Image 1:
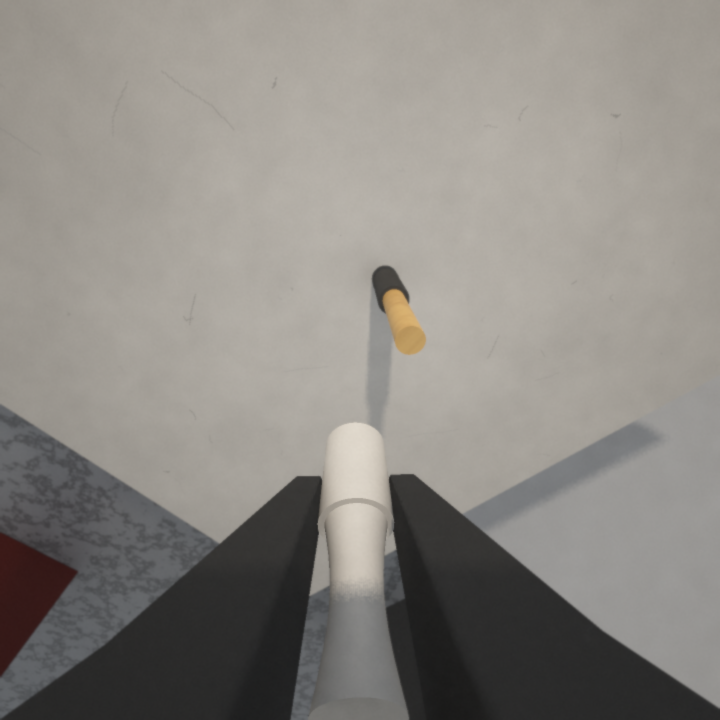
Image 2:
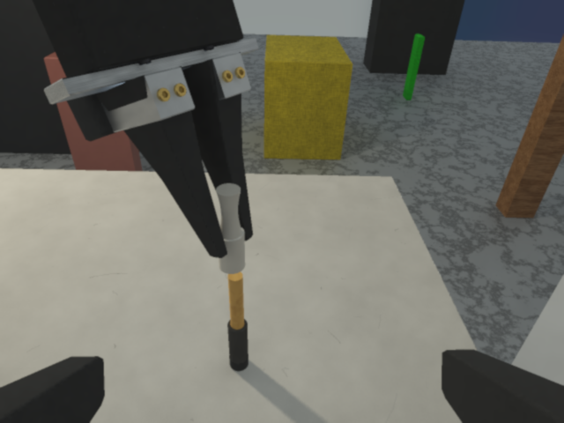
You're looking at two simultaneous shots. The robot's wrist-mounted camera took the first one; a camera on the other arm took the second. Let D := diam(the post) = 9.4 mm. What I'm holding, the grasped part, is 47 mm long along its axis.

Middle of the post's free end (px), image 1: [410, 340]
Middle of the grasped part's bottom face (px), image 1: [355, 445]
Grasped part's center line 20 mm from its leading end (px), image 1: [355, 516]
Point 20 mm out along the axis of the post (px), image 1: [423, 371]
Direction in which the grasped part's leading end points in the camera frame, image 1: [-0.02, -0.43, 0.90]
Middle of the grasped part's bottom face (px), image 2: [232, 265]
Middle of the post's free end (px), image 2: [235, 275]
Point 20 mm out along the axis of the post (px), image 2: [234, 250]
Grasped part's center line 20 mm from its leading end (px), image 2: [230, 235]
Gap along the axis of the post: 29.0 mm
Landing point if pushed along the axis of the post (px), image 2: [233, 303]
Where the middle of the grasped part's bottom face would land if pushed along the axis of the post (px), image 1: [354, 385]

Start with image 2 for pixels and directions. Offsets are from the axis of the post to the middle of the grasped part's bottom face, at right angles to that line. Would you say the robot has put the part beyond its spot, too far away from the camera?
No

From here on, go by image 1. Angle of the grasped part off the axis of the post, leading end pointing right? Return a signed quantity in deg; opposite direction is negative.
0.0
